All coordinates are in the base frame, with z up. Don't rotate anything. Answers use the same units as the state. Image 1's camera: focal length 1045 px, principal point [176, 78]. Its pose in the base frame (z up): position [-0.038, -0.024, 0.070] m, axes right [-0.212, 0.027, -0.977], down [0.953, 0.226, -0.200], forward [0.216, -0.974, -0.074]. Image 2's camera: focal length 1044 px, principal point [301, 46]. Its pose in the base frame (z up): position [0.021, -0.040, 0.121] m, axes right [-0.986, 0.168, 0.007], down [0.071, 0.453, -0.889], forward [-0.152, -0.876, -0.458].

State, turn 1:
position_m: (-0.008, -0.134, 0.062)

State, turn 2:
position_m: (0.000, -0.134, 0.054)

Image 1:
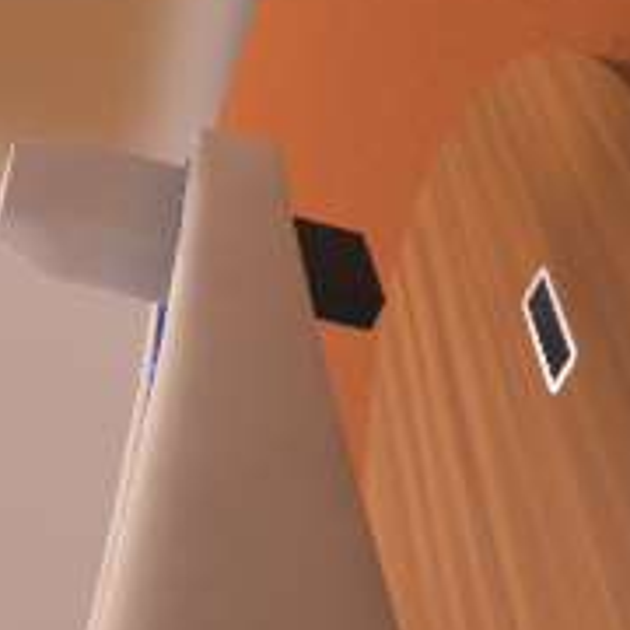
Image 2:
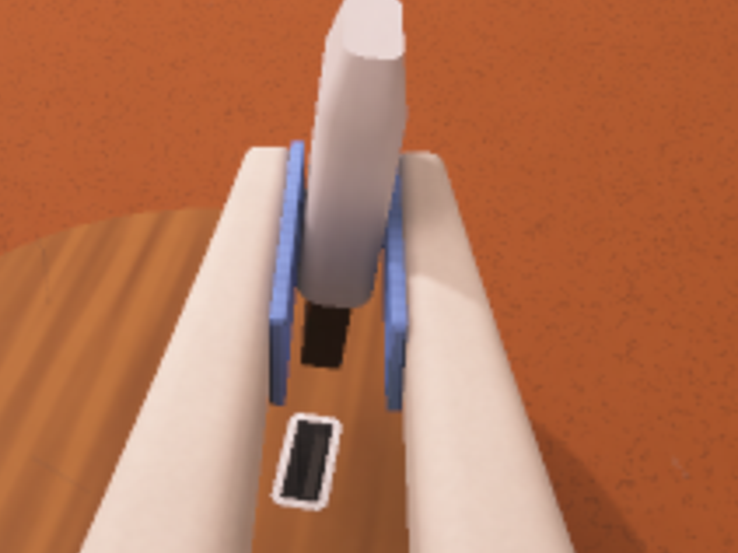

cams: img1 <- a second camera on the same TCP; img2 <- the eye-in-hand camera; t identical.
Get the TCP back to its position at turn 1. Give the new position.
(-0.008, -0.134, 0.062)

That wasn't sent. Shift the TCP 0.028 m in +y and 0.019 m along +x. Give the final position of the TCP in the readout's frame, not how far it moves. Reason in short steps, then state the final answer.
Now at (0.000, -0.134, 0.054)
Move by (0.019, 0.028, 0.000)
x: 0.000 + 0.019 = 0.019
y: -0.134 + 0.028 = -0.106
z: 0.054 + 0.000 = 0.054
Answer: (0.019, -0.106, 0.054)

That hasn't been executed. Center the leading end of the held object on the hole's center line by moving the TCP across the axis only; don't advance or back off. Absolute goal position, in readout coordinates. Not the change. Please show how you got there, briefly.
Now at (0.000, -0.134, 0.054)
Move by (0.001, 0.000, 0.000)
x: 0.000 + 0.001 = 0.001
y: -0.134 + 0.000 = -0.134
z: 0.054 + 0.000 = 0.054
Answer: (0.001, -0.134, 0.054)
